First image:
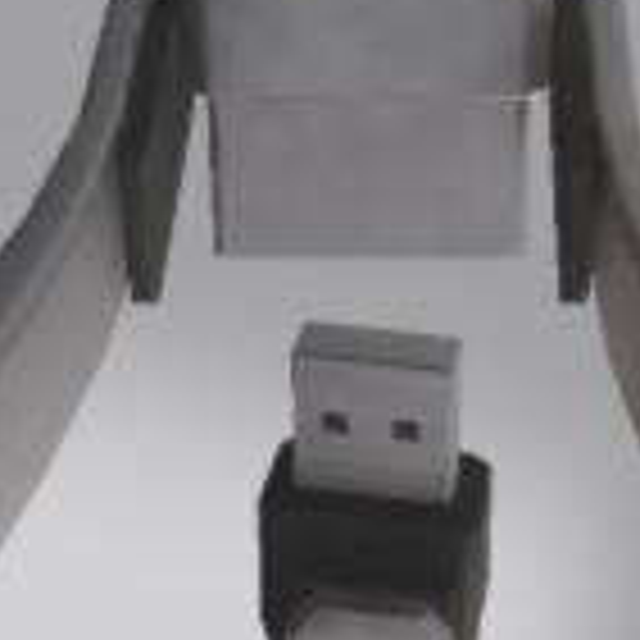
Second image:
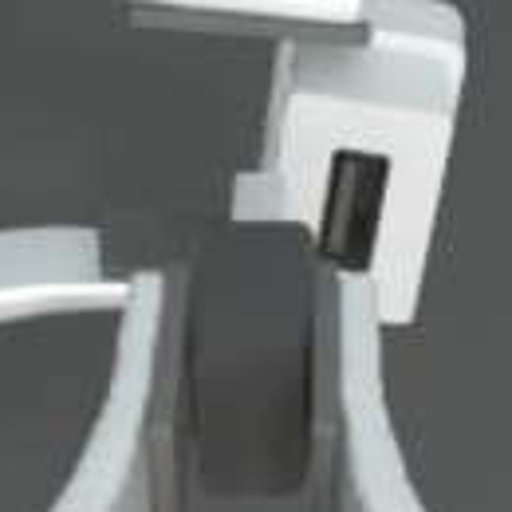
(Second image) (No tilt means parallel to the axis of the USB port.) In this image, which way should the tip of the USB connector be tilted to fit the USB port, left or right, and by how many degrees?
Right, 2 degrees
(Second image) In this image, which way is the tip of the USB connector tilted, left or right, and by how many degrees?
Left, 2 degrees
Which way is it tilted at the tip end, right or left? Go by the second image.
left
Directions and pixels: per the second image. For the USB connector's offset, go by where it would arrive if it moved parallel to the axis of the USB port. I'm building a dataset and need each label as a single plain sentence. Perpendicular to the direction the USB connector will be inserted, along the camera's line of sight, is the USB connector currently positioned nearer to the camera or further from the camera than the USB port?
It is positioned nearer to the camera.
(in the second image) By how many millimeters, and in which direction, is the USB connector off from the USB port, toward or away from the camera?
1.0 mm toward the camera
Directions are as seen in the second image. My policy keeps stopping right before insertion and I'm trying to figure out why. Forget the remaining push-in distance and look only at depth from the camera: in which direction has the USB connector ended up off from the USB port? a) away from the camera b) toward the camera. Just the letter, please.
b
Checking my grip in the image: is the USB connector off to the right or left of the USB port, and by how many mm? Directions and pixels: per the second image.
Left, 8.1 mm
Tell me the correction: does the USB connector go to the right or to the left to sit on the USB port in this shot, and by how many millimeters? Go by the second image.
To the right, 8.1 millimeters
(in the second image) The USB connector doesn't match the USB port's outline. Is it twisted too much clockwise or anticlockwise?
anticlockwise
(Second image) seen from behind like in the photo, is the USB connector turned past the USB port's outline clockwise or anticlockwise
anticlockwise
